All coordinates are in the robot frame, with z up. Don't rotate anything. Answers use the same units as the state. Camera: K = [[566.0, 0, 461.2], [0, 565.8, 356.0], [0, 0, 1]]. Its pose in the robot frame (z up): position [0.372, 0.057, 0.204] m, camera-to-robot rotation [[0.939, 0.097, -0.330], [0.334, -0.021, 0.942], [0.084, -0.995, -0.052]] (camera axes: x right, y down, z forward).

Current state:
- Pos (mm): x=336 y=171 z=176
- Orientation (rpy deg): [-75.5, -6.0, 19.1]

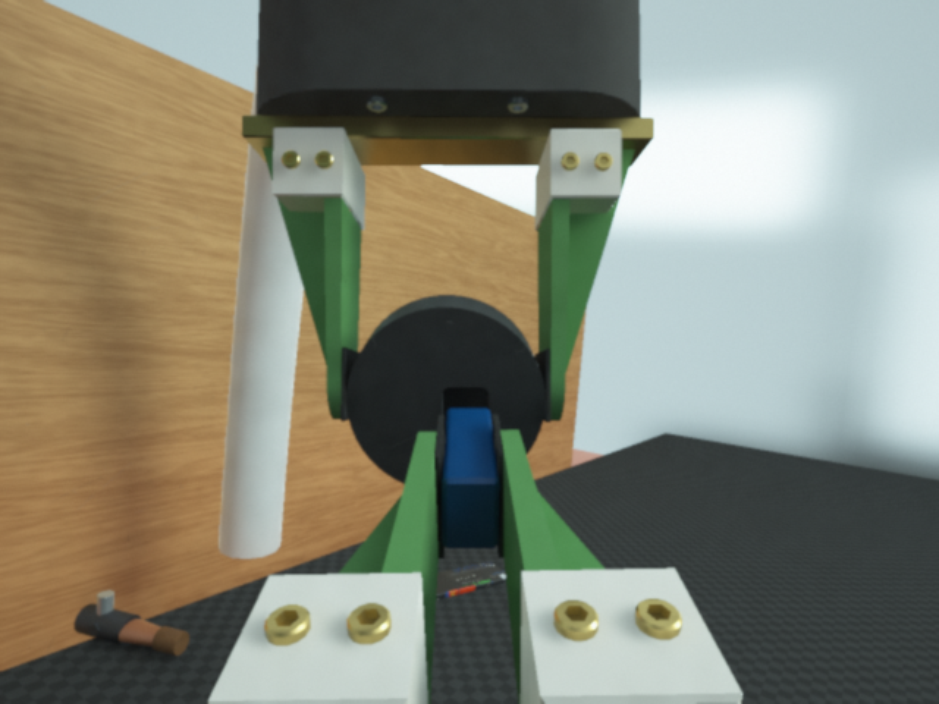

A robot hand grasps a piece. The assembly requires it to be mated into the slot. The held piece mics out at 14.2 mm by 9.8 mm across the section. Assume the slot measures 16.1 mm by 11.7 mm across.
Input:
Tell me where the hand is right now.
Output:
x=336 y=171 z=176
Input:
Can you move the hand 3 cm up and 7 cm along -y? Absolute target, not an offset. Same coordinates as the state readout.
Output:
x=336 y=101 z=206
